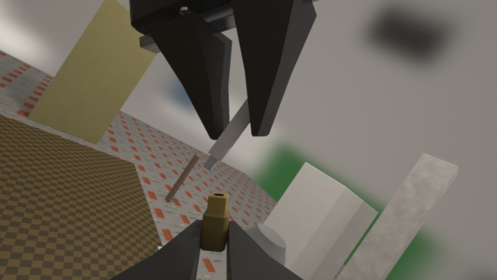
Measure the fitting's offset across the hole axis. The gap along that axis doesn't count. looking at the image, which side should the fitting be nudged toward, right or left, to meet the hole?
right
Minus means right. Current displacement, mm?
7 mm
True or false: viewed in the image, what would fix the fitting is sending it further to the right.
True
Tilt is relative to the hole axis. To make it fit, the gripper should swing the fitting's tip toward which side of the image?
Right
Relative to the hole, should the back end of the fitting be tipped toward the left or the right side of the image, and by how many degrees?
Toward the left side, 29.6 degrees
